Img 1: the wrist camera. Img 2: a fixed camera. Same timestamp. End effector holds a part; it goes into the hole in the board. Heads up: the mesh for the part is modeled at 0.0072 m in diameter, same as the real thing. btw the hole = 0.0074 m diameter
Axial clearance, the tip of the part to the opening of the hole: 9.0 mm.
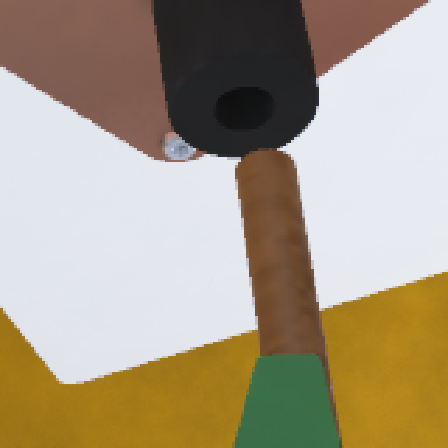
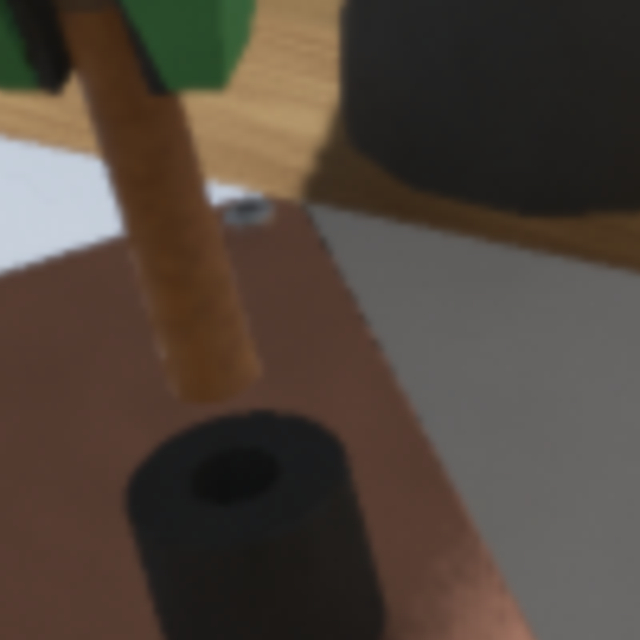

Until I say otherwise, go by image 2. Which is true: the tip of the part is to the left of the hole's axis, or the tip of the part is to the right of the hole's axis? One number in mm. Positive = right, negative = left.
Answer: 0.6
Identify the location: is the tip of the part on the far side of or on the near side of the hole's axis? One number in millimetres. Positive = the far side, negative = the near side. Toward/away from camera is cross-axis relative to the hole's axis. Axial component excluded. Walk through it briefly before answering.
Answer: Image 2: tip at (214, 376), hole at (234, 475)
Image 1: tip at (265, 169), hole at (244, 109)
Let g be the gap along the axis, d the offset away from image 2's camera, and s the offset to the right in image 2
s ≈ 0.6 mm
In image 2 it looks 7.9 mm out along the axis: 0.82 g + 0.57 d = 7.9
In image 1 it looks 1.2 mm across the axis (right is positive): 0.87 d + 0.49 s = 1.2
Solving: g = 8.9 mm, d = 1.0 mm
Final answer: 1.0
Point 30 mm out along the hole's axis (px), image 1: (282, 328)
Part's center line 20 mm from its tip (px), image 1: (288, 318)
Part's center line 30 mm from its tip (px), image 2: (121, 60)
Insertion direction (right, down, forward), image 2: [0.28, 0.84, 0.46]
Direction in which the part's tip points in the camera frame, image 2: [0.30, 0.83, 0.47]
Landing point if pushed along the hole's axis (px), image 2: (239, 467)
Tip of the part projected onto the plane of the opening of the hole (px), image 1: (254, 107)
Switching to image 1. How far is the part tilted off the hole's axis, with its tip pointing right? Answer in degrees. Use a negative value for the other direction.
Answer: 1
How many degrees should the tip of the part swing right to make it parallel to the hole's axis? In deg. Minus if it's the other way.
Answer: -1
